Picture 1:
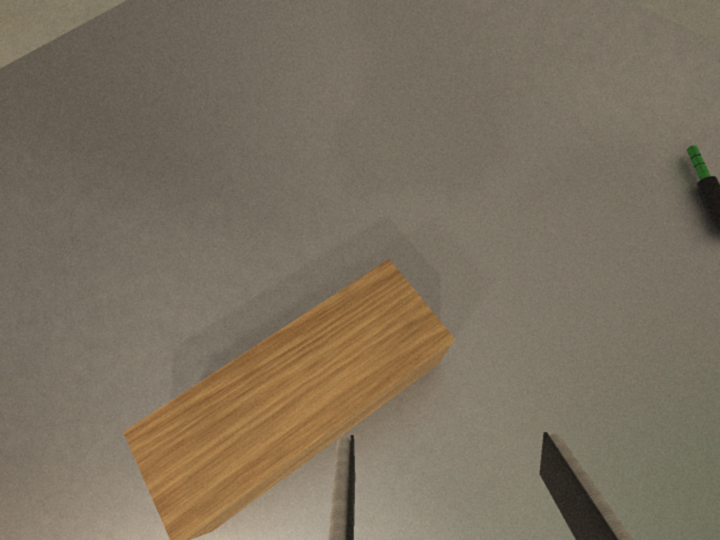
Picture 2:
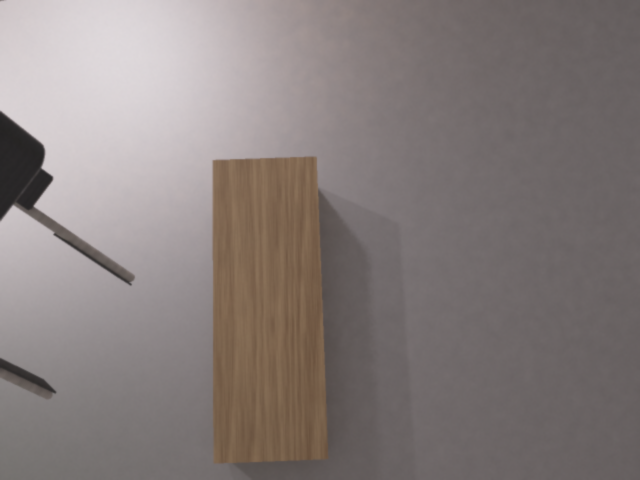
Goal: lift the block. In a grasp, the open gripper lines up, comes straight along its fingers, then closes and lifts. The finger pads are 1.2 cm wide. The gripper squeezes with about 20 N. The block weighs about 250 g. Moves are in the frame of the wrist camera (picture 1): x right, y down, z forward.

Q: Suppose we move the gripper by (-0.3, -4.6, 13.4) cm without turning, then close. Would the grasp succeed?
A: No.

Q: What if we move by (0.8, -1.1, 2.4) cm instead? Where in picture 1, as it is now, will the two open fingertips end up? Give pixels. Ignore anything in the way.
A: (383, 383) and (534, 380)

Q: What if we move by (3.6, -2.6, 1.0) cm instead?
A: (492, 339) and (663, 336)

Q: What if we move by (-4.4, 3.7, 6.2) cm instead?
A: (240, 484) and (355, 482)
